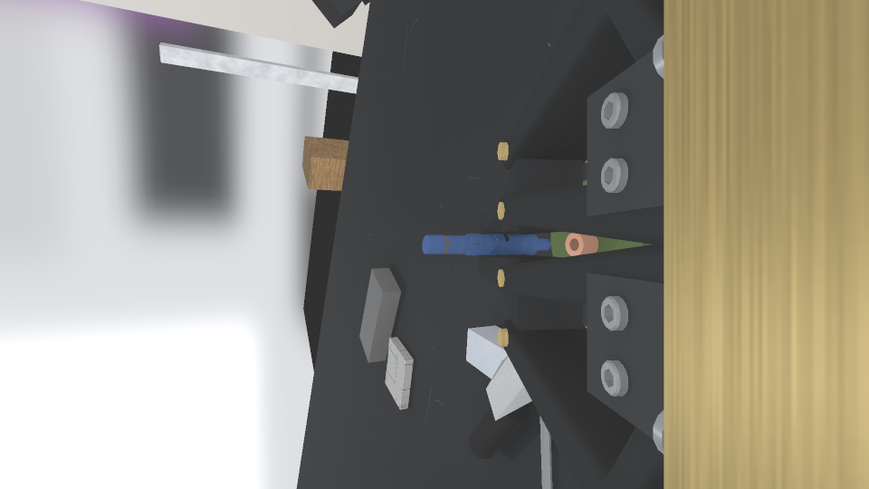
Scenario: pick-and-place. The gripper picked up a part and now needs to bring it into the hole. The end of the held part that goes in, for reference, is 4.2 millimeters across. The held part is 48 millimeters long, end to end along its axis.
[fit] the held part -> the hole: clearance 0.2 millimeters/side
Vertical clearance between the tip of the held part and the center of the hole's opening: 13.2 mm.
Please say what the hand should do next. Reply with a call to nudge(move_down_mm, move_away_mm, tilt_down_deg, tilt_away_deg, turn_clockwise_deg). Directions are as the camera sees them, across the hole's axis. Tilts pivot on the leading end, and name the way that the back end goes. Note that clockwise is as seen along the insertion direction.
nudge(0.0, 0.2, 0, 0, 0)

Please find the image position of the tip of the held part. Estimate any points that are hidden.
[546, 244]

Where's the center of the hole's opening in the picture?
[574, 244]

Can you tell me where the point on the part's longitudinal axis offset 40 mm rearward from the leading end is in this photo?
[448, 244]

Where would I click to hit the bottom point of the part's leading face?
[546, 250]

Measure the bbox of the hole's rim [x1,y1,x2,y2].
[569, 238, 578, 250]

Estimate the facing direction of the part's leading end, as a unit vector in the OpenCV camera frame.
[0.90, 0.00, 0.43]

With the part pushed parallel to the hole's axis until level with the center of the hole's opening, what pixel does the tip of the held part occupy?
[574, 244]

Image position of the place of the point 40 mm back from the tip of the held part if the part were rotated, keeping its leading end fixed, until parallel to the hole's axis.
[448, 244]

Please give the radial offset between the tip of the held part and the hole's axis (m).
0.0002 m
